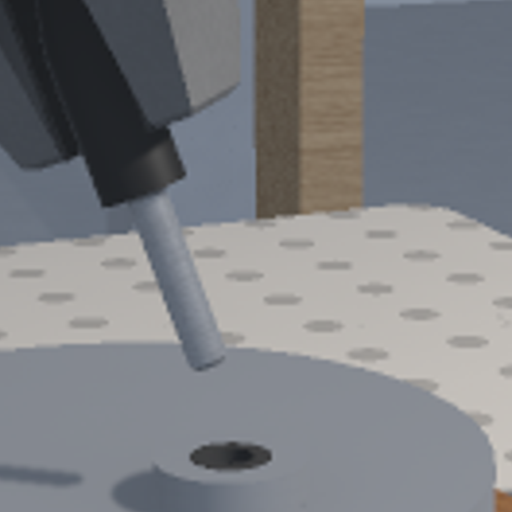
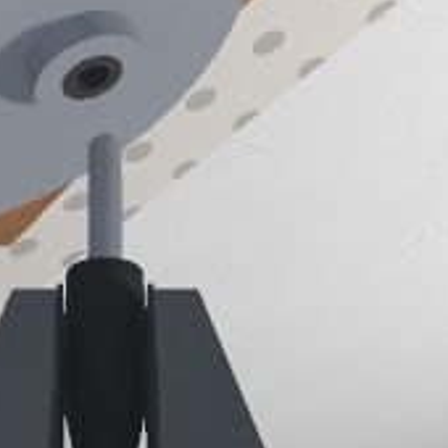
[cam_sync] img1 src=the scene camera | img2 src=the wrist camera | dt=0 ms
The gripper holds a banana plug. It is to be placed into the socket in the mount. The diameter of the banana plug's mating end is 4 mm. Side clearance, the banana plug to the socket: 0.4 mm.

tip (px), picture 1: (210, 365)
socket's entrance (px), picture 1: (230, 456)
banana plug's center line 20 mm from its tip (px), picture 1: (137, 171)
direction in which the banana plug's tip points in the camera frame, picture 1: [0.35, 0.91, 0.23]
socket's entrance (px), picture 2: (92, 77)
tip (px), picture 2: (105, 141)
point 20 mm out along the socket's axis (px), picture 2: (151, 204)
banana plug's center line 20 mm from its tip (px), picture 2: (105, 290)
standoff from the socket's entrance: 0.009 m
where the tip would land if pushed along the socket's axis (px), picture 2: (79, 84)
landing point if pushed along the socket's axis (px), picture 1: (212, 456)
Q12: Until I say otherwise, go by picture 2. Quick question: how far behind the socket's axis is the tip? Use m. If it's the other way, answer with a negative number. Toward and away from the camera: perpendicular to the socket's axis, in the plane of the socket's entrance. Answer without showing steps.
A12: 0.000
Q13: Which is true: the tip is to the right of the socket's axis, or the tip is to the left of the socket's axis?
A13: left
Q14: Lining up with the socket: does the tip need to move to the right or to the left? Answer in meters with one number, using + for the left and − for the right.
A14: -0.002
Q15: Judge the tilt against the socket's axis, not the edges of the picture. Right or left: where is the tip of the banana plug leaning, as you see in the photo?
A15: right
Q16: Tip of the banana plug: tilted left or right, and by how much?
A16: Right by 20.4°
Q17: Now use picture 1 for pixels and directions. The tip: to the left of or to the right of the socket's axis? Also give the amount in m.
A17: 0.002 m left
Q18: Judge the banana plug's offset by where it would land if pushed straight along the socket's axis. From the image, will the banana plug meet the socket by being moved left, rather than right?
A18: No
